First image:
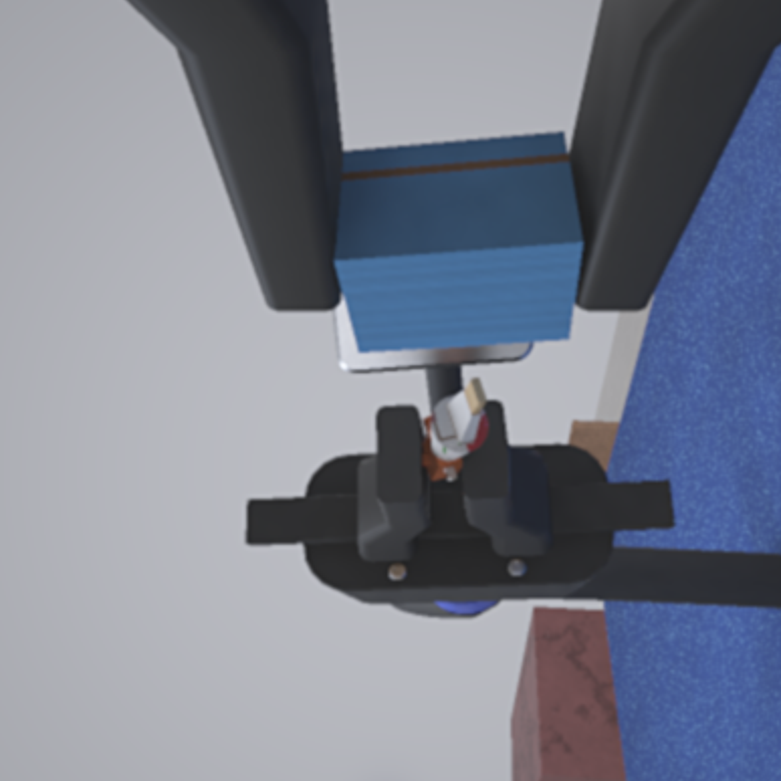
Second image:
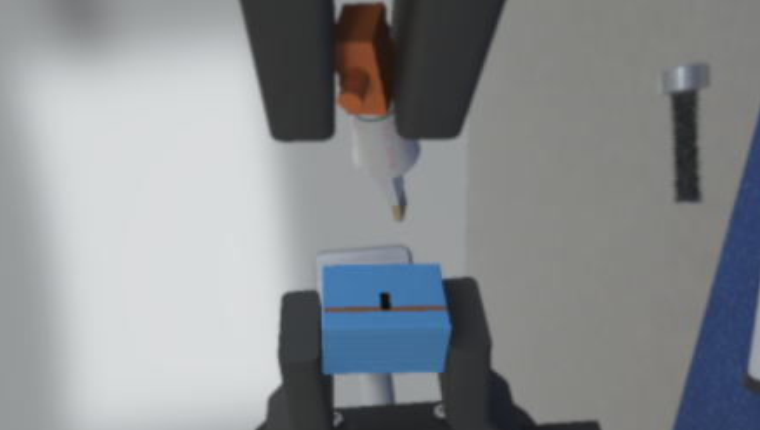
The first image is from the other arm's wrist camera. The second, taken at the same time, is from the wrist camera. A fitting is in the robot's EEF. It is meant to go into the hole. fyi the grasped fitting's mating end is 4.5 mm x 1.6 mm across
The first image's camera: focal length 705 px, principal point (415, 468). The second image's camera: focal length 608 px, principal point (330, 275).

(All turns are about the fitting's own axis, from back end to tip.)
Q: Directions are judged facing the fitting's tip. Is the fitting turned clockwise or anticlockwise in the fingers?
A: anticlockwise

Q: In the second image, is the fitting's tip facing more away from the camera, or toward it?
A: away
